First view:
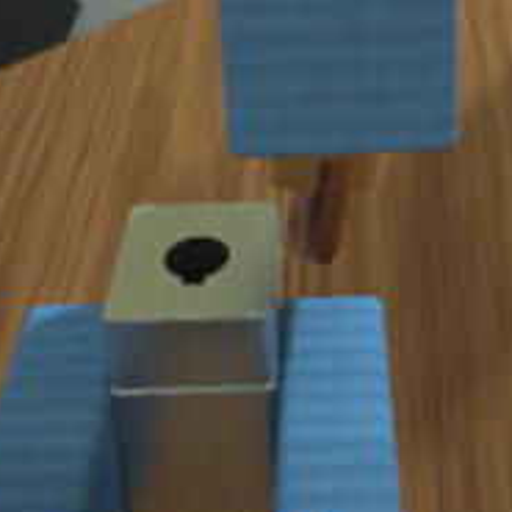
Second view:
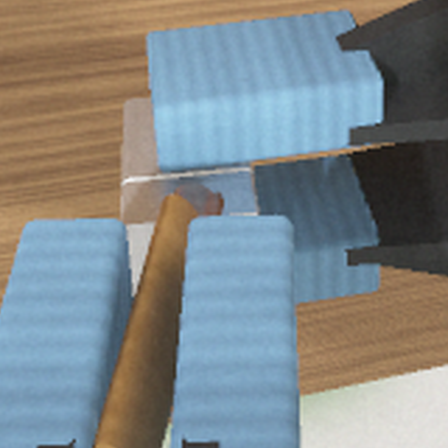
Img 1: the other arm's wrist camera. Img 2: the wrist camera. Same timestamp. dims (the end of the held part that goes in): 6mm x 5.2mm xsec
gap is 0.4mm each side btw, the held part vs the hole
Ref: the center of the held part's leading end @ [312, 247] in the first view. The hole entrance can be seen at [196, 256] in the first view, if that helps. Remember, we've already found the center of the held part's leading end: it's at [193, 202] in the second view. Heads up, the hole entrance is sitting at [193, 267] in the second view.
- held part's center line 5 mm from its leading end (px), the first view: [320, 194]
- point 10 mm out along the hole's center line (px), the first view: [189, 161]
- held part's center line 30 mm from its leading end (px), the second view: [138, 406]
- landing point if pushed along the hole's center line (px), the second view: [193, 195]
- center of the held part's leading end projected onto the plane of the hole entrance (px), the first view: [312, 257]
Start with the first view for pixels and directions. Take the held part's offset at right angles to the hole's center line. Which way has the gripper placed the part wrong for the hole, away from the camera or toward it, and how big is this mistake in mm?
Toward the camera, 1.4 mm.
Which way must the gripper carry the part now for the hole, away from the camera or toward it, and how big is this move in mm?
Away from the camera, 1.4 mm.
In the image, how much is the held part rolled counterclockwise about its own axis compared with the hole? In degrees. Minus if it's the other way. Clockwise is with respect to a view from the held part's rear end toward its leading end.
+16
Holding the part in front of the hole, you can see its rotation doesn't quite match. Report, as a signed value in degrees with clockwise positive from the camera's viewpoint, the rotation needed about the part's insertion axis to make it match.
+16 degrees
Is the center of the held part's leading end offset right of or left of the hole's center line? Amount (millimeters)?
right, 10.4 mm
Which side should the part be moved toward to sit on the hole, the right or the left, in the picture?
left
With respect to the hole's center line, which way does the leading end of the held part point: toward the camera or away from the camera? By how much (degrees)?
toward, 10 degrees
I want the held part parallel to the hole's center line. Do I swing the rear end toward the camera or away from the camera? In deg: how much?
toward, 10 degrees
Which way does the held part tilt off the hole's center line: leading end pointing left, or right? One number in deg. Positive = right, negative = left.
-11
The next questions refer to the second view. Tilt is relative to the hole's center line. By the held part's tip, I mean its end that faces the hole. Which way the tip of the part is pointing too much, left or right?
It points too much to the right.
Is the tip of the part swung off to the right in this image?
Yes.
